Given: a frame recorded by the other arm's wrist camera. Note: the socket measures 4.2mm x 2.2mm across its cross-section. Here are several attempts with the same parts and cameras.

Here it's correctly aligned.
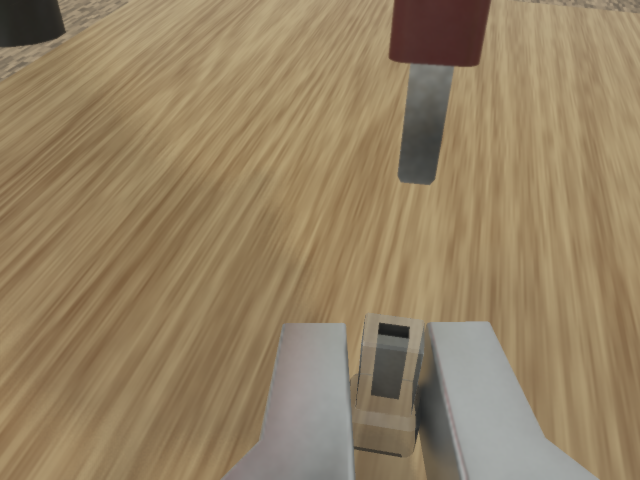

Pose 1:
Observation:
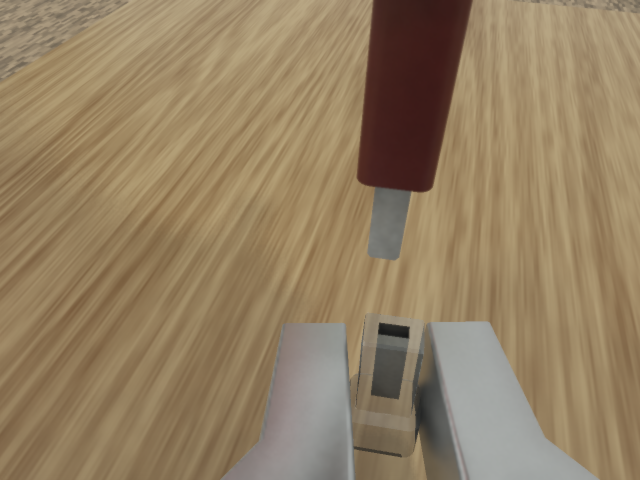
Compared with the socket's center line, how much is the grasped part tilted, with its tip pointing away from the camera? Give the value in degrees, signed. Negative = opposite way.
9
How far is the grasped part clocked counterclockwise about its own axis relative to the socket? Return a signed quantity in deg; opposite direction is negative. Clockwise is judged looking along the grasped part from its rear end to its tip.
0
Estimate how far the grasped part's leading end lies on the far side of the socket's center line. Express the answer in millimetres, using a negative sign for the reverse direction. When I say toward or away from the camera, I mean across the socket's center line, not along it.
2
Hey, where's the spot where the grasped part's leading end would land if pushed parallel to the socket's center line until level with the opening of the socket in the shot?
(376, 318)

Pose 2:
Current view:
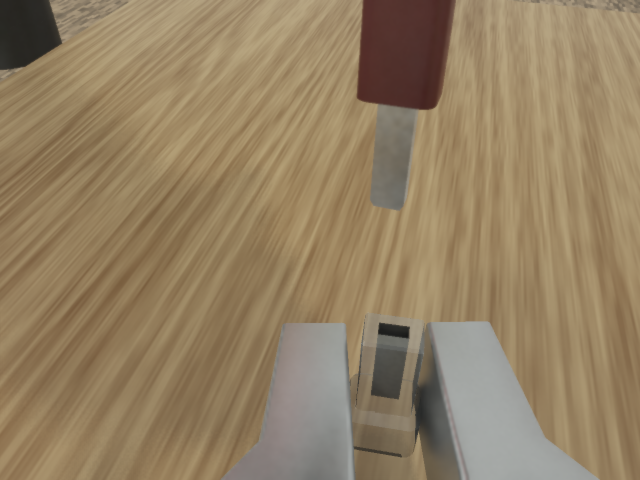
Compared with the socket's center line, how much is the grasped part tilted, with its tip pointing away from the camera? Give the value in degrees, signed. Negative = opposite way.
0
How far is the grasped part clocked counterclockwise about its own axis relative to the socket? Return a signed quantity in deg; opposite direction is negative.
-9
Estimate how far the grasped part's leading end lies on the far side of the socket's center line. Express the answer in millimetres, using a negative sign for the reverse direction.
2
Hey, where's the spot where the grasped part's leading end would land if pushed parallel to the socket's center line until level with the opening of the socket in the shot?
(375, 317)

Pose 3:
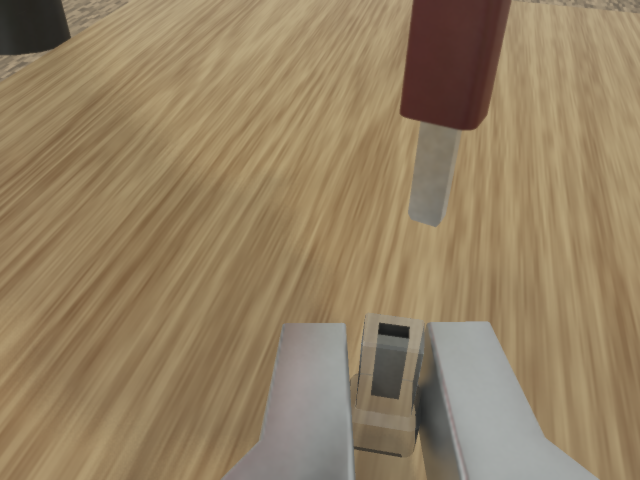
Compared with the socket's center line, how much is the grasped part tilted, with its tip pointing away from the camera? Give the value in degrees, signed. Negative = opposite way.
0
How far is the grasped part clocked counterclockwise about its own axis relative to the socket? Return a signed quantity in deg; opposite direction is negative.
-20
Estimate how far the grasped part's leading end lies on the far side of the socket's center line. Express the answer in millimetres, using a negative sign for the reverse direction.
2
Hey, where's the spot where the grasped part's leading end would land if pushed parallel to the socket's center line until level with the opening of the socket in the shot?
(408, 321)

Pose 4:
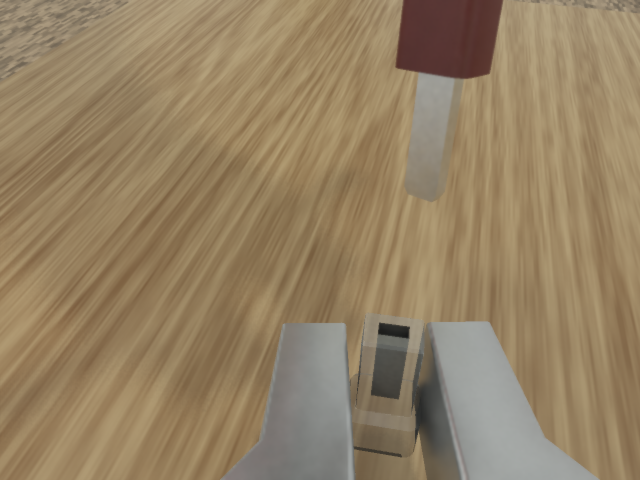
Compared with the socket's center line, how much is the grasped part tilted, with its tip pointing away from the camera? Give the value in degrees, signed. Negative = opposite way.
-9
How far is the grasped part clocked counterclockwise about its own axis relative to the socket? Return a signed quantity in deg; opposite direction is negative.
-32
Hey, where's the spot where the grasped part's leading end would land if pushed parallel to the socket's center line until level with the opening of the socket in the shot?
(402, 331)

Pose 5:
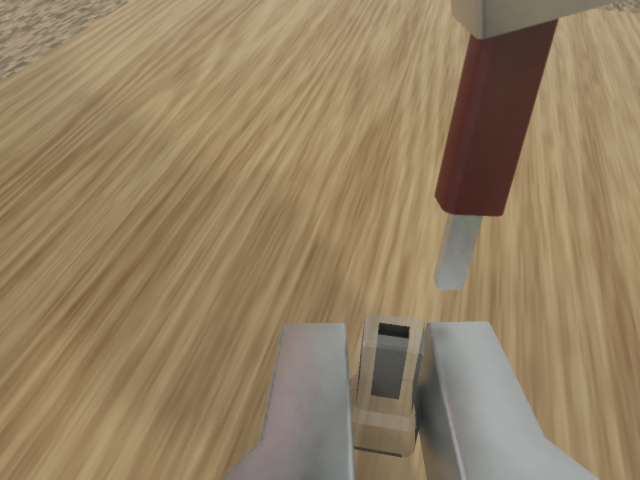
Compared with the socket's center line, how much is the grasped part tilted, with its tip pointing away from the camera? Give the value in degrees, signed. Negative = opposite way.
-7
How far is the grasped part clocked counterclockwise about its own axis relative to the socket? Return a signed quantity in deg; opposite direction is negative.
13
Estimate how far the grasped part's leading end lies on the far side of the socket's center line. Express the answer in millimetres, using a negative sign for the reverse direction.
8
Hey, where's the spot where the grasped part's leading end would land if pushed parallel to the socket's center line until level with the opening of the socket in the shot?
(444, 298)

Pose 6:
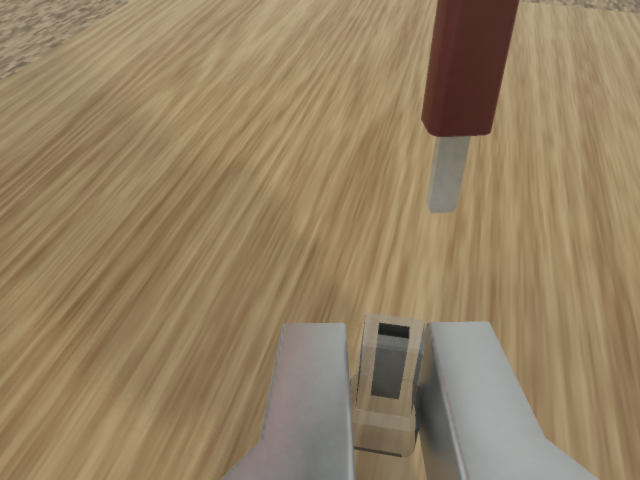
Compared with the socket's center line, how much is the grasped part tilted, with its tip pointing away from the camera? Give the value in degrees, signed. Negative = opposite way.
2
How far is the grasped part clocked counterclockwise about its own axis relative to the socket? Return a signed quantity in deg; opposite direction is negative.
15
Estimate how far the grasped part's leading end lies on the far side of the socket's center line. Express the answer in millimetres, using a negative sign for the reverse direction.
15
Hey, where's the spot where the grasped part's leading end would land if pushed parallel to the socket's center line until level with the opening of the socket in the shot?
(429, 267)

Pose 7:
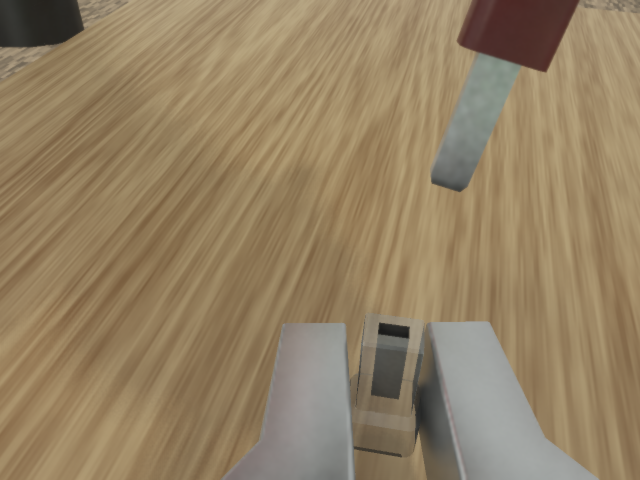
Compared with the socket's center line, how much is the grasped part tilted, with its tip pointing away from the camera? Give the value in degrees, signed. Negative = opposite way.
-10
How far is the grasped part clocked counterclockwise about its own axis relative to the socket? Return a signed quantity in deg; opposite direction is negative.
0
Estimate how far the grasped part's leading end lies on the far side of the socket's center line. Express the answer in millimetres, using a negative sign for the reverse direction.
-1
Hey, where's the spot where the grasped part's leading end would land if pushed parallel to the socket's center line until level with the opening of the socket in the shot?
(416, 340)
